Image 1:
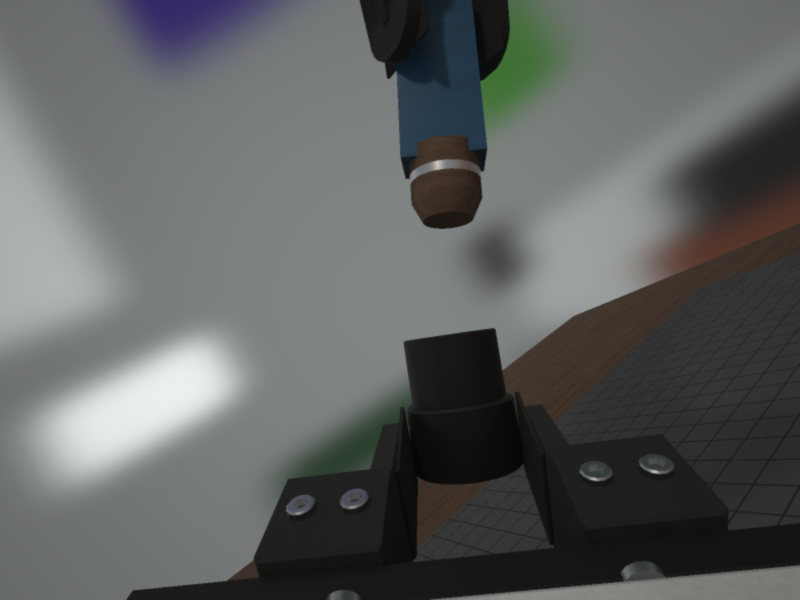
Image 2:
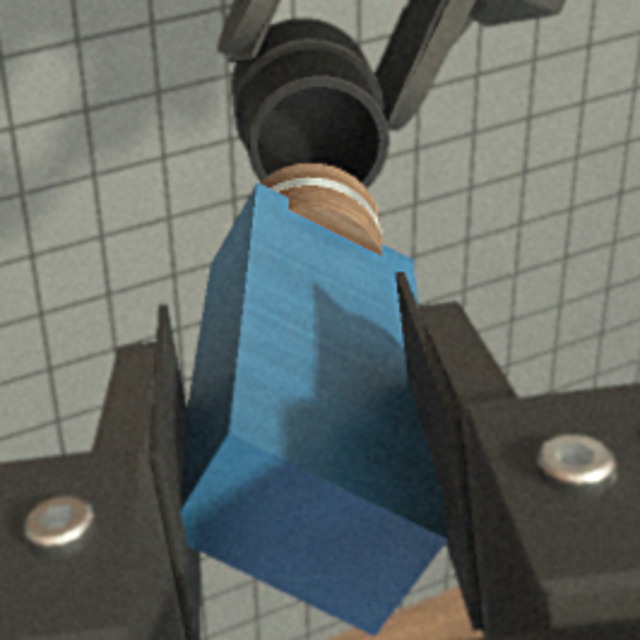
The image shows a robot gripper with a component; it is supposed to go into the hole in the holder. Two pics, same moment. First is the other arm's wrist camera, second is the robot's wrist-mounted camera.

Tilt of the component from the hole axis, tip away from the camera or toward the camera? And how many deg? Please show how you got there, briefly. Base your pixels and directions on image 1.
Tip at x=448, y=220
50 mm back along its center line: x=434, y=30
If it were straight, that would be at x=416, y=22
The difference has a component of 10.8 px away from the camera
At about 2.69 px/mm, that's 10.8 / 2.69 = 4.0 mm
Its rear end leans asin(4.0 / 50) = 5° that way, so its tip points toward the camera
=> toward, 5°
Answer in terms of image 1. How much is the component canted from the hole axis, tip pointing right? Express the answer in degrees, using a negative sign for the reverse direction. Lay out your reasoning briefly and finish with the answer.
Tip at x=448, y=220
50 mm back along its center line: x=434, y=30
If it were straight, that would be at x=416, y=22
The difference has a component of 16.3 px right
At about 4.09 px/mm, that's 16.3 / 4.09 = 4.0 mm
Its rear end leans asin(4.0 / 50) = 5° that way, so its tip points left
=> -5
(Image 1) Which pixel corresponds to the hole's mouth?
x=448, y=334
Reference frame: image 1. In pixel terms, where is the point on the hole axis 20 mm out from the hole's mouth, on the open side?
x=435, y=248
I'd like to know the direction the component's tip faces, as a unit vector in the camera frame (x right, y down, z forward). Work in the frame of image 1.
[0.05, 0.98, -0.17]
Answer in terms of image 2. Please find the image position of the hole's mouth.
x=318, y=144
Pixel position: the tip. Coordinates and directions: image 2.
x=311, y=208
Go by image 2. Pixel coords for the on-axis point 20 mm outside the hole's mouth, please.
x=334, y=198
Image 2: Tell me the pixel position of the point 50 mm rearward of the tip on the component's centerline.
x=305, y=468
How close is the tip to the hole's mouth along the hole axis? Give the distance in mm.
26.2 mm
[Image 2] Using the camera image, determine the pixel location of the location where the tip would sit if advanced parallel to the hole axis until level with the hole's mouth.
x=293, y=136
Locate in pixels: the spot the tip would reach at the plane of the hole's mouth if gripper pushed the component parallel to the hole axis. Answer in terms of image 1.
x=465, y=332
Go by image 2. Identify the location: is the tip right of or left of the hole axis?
left
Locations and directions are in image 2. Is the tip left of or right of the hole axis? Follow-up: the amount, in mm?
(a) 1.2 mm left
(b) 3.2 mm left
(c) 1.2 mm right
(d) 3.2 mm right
b
